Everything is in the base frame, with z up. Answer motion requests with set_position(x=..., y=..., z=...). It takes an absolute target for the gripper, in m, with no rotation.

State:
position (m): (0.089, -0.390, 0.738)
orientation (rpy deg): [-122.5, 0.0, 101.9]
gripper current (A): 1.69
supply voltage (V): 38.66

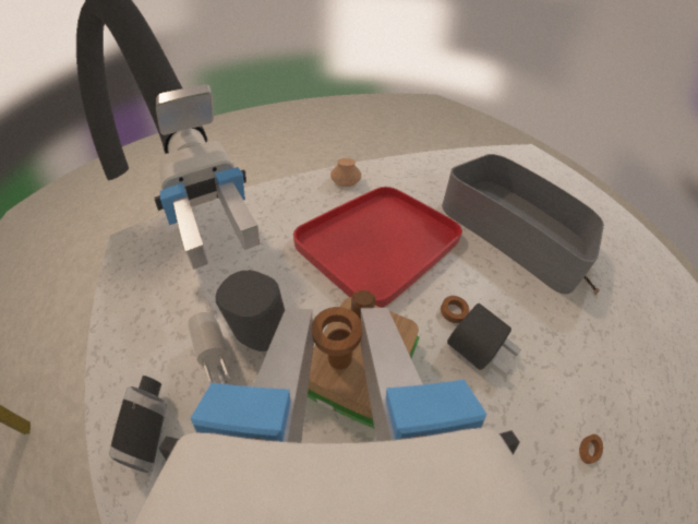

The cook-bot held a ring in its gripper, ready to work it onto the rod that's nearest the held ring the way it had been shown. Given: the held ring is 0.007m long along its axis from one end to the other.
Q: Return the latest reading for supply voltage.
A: 38.66 V

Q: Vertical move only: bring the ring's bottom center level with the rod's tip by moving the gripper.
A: set_position(x=0.089, y=-0.390, z=0.733)

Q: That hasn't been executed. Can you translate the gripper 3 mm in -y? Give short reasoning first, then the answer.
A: Now at (0.089, -0.390, 0.738)
Move by (0.000, -0.003, 0.000)
x: 0.089 + 0.000 = 0.089
y: -0.390 - 0.003 = -0.393
z: 0.738 + 0.000 = 0.738
=> set_position(x=0.089, y=-0.393, z=0.738)
